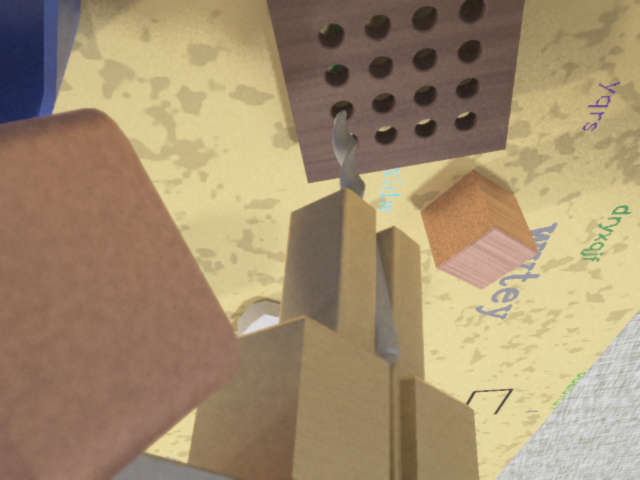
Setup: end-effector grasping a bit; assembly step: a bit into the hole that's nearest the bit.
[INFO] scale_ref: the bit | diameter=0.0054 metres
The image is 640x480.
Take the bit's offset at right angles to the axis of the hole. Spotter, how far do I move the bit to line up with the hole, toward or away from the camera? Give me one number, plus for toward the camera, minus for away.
-3.0 mm
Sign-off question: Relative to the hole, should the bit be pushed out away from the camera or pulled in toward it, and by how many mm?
Out away from the camera, 3.0 mm
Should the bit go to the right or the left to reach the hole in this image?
The right
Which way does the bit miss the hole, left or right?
left
